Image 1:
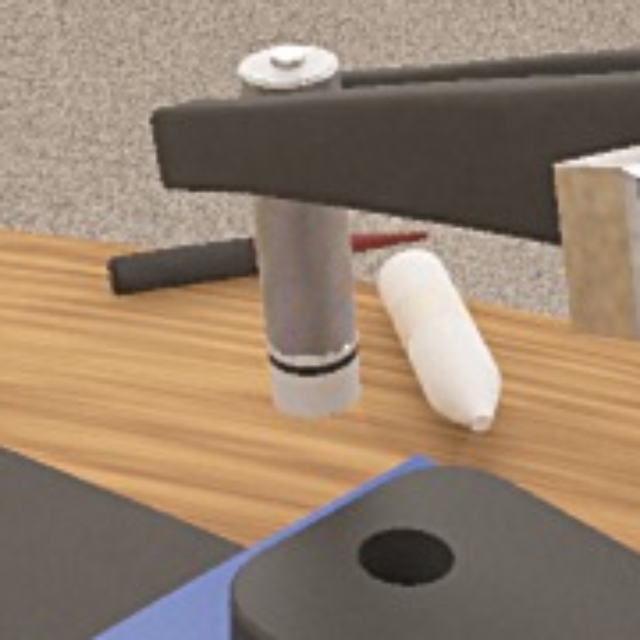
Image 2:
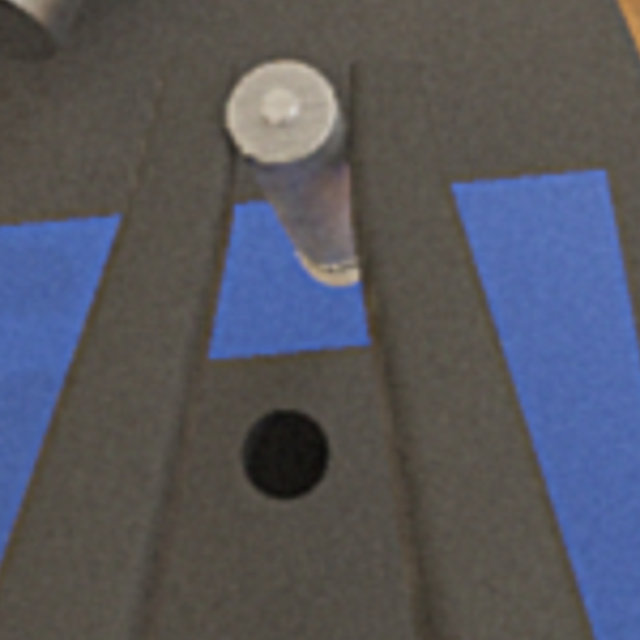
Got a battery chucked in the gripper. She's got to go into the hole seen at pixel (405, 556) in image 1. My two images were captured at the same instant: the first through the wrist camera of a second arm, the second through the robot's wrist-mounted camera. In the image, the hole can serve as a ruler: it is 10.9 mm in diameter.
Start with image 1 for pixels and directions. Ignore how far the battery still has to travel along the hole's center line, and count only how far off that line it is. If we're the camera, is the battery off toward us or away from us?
away from us
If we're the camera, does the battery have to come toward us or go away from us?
toward us
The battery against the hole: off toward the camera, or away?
away
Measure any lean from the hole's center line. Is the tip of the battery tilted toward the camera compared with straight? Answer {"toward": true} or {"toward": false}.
{"toward": false}
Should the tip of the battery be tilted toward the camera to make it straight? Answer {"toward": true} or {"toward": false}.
{"toward": true}
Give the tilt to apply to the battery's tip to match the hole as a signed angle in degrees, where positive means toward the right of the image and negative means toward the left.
-5°
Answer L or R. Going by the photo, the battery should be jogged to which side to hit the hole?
R
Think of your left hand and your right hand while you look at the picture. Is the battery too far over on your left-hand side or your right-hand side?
It's too far over on the left-hand side.
